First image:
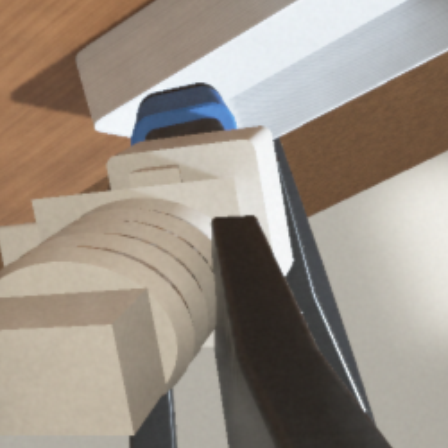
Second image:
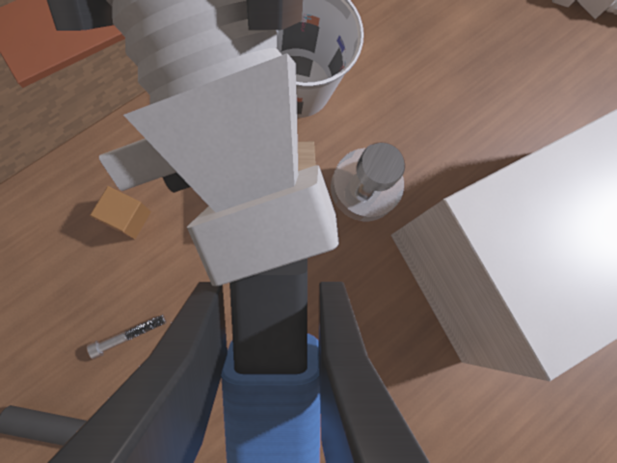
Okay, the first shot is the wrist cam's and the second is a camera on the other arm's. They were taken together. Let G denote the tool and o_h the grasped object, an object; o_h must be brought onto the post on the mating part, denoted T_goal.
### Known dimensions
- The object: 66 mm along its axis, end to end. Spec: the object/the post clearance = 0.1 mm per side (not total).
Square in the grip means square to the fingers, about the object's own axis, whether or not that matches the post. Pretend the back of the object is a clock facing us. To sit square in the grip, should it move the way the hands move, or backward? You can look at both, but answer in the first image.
It should move the way the hands move, 8°.
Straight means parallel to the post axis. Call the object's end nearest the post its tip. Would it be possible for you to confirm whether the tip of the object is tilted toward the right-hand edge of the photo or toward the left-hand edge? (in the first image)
It is tilted toward the right-hand edge.
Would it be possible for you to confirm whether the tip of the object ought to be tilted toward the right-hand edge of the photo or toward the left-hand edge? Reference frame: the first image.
It ought to be tilted toward the left-hand edge.
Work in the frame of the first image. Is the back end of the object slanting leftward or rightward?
It slants leftward.
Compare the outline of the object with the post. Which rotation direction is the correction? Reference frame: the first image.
Counterclockwise
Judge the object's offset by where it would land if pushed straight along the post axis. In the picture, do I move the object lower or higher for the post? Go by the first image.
Move it higher in the picture.
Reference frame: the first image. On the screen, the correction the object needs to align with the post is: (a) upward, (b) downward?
(a) upward
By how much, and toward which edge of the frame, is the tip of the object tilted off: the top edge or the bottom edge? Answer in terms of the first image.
3° toward the top edge
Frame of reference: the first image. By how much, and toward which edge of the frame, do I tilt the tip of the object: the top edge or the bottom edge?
3° toward the bottom edge
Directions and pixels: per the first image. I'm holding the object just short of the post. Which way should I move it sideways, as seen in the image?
Left.
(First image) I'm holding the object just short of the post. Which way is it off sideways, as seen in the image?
Right.
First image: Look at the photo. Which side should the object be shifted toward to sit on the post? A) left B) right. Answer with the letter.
A
